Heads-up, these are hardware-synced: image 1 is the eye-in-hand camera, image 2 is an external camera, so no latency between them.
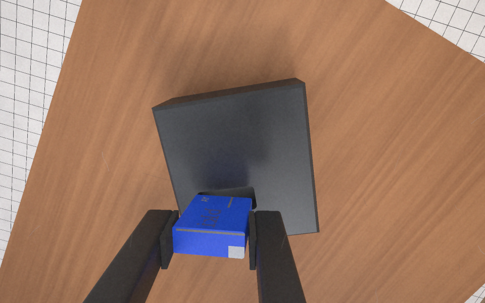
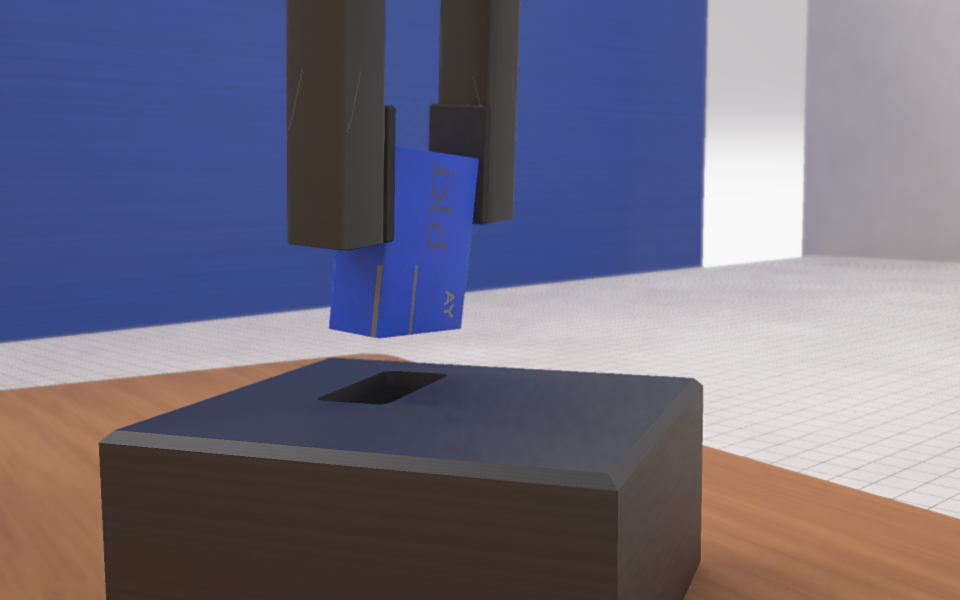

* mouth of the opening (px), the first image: (226, 200)
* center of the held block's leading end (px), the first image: (223, 207)
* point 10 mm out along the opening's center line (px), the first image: (224, 210)
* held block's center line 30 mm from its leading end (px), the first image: (209, 237)
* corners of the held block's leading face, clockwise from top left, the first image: (195, 194), (252, 198), (251, 219), (195, 215)
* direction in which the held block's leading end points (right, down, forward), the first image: [0.11, -0.23, 0.97]
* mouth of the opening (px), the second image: (386, 386)
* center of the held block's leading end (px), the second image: (397, 328)
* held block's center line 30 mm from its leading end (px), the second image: (413, 169)
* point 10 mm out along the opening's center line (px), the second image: (385, 334)
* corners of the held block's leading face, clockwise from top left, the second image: (325, 328), (414, 320), (463, 328), (378, 338)
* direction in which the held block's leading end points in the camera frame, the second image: [-0.10, 0.99, 0.10]
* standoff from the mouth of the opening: 11.2 mm
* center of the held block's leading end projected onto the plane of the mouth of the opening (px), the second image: (398, 387)
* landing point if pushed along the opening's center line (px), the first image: (225, 196)
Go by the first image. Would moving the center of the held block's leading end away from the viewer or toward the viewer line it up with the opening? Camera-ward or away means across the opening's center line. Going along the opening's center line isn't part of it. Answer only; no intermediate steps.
away
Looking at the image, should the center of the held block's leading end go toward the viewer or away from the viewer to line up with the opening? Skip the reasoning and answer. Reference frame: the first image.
away
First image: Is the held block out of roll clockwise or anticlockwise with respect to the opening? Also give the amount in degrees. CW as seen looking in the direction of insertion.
clockwise, 10.3 deg
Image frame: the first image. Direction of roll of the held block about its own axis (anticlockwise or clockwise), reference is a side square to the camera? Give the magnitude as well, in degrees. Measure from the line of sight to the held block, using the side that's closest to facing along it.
anticlockwise, 21.3 deg
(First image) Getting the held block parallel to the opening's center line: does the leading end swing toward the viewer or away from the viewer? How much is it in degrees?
toward, 4.3 deg
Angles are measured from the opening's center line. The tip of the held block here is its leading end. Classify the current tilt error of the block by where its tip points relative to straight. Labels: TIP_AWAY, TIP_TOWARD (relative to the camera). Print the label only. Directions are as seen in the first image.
TIP_AWAY
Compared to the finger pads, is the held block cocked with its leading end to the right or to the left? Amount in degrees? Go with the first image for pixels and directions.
right, 6.7 deg
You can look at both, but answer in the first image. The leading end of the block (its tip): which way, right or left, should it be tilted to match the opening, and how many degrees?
Left, 4.6°
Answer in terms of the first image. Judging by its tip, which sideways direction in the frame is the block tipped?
Right
